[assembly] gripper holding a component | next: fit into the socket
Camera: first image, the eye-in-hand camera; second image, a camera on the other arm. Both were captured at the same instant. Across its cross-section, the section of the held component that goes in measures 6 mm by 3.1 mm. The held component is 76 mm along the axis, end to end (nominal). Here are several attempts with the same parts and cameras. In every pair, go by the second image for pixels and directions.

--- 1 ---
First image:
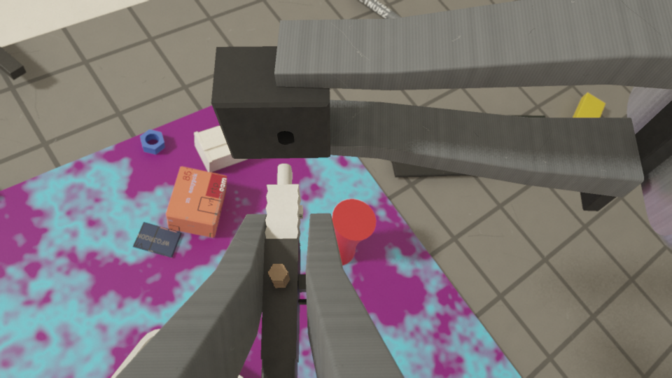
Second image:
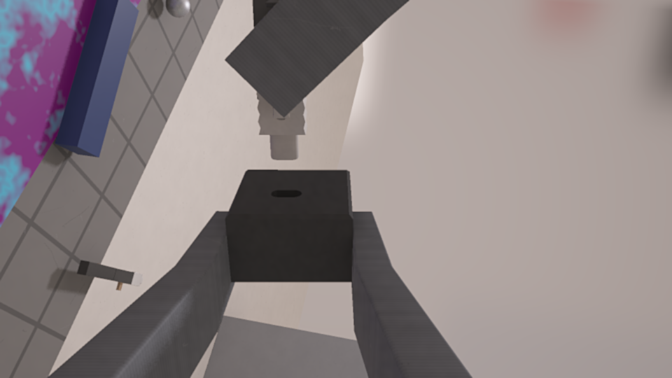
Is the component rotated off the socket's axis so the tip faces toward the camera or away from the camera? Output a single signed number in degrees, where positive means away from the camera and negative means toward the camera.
0

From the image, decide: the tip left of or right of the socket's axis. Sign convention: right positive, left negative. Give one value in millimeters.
0.0

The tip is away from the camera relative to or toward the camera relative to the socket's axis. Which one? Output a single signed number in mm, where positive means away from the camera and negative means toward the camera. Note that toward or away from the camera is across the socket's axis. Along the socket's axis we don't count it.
0.0

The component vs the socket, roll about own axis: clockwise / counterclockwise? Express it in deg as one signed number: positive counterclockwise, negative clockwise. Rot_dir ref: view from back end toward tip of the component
0

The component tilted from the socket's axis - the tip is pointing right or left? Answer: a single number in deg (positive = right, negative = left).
0

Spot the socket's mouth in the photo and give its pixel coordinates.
(286, 193)

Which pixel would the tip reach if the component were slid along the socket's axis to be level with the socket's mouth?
(286, 193)

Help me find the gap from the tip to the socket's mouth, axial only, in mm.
8.4 mm

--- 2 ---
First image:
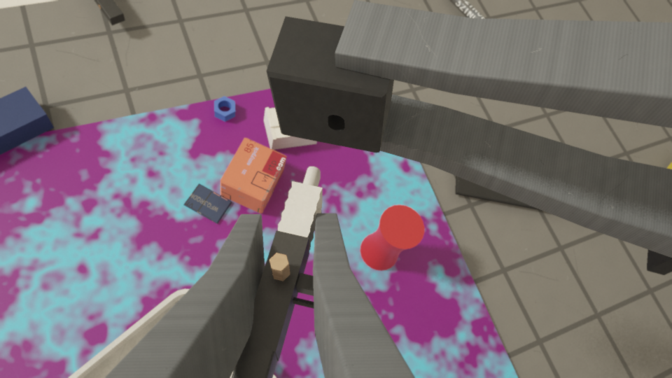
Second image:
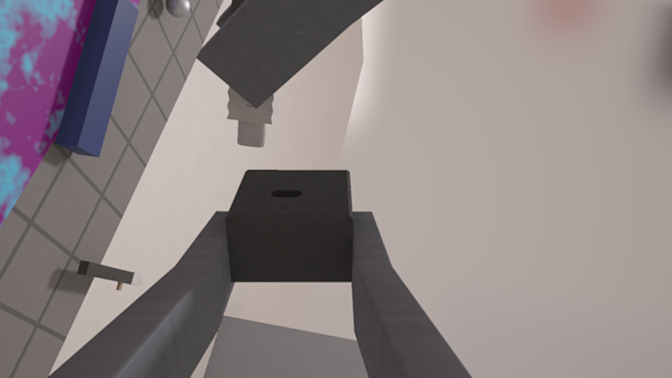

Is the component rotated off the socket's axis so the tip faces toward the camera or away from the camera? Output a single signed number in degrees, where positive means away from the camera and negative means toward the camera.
1

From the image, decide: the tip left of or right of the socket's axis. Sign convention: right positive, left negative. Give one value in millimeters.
-7.1

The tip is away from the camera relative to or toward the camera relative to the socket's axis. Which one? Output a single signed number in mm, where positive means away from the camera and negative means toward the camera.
4.3

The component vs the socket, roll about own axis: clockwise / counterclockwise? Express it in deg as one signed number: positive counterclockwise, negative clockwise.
-2

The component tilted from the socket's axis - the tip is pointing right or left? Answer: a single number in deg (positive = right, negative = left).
-6

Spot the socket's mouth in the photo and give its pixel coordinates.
(286, 193)

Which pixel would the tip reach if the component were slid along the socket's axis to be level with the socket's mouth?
(254, 187)

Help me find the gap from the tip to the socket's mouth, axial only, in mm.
10.3 mm

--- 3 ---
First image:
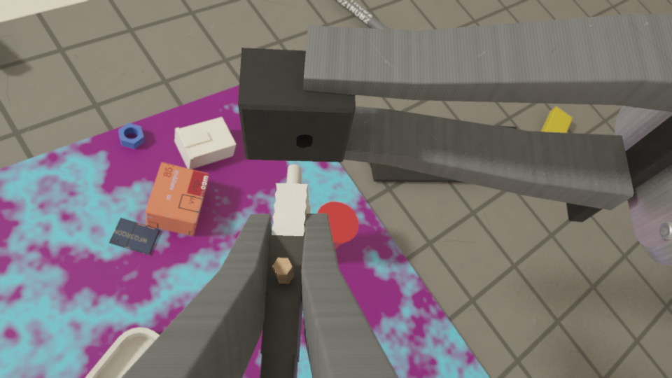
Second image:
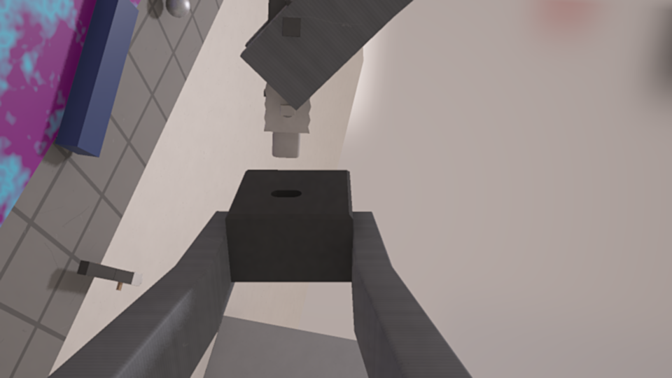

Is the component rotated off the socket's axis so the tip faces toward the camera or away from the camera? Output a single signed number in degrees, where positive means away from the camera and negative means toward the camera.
-3

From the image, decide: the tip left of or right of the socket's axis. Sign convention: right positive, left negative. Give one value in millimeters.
0.2

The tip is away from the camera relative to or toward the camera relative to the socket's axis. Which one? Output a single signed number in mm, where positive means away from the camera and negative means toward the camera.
2.2

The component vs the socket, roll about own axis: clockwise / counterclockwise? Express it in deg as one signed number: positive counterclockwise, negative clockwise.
5

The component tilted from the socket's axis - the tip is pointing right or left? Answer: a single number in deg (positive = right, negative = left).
-4

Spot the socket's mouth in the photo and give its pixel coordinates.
(286, 193)

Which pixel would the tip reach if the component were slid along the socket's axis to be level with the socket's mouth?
(287, 189)

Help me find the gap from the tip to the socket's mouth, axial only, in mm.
8.0 mm

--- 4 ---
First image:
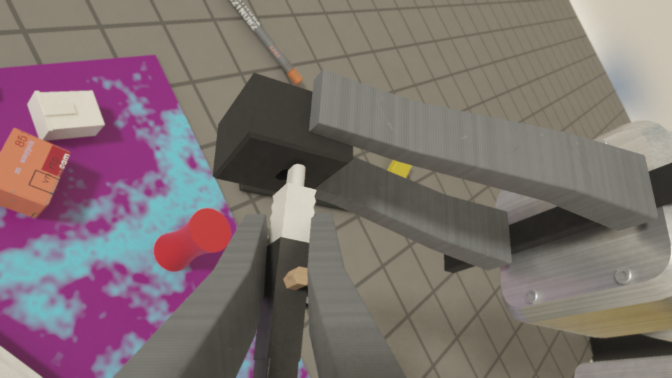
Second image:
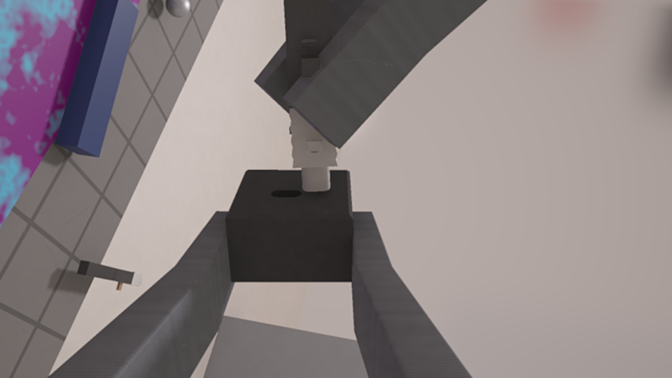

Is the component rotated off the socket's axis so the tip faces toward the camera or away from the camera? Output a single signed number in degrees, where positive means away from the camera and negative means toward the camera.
-3

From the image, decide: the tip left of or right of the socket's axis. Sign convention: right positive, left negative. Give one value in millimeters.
6.6

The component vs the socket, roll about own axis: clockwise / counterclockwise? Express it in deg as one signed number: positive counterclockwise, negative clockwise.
3

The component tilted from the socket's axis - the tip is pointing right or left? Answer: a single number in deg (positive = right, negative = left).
2

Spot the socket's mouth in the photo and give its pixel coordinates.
(286, 193)

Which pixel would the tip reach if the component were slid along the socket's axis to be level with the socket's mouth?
(316, 193)

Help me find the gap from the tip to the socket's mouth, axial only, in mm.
1.1 mm

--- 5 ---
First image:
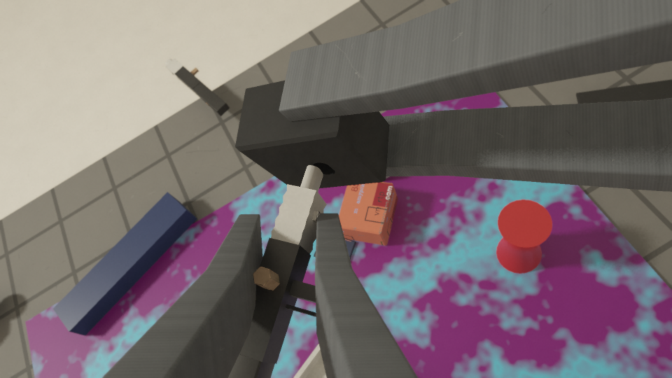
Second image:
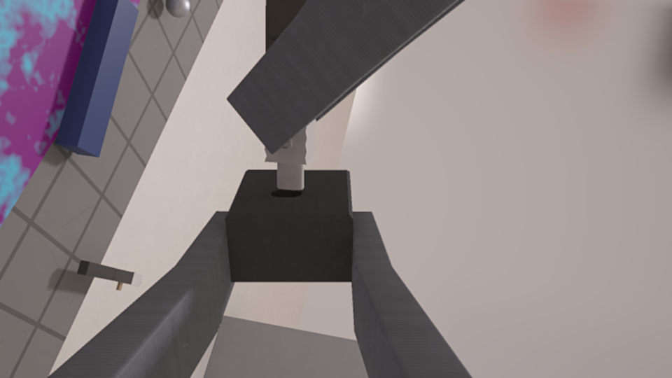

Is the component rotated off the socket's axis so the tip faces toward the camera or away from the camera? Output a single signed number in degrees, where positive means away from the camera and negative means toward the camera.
-11

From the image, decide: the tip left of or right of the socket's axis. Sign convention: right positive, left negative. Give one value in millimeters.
0.9

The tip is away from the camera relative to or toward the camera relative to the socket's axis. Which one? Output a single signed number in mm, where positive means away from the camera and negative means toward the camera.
1.7

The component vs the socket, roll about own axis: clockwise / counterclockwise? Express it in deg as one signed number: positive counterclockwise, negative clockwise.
-14

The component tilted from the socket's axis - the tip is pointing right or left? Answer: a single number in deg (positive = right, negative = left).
-2

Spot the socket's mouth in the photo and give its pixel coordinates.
(286, 193)

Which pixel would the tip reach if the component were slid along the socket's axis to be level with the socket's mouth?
(290, 190)

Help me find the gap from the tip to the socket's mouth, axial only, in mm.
0.5 mm

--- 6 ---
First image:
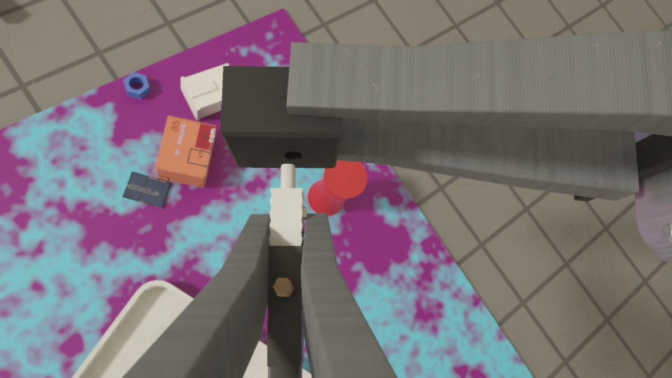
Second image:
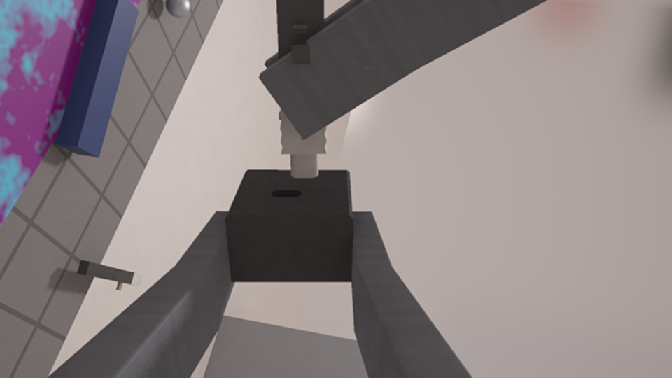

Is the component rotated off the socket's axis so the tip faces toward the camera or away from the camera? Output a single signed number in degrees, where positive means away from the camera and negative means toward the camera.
0

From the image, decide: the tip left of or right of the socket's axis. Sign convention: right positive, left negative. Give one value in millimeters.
4.2

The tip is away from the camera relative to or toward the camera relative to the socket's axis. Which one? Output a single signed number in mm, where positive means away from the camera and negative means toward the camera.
0.7

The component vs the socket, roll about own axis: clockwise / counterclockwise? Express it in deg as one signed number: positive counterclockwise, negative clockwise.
2

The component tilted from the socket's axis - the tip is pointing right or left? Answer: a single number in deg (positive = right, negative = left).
0

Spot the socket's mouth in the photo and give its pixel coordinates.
(286, 193)

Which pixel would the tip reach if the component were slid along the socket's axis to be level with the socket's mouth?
(305, 191)

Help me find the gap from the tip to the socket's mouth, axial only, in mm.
4.0 mm
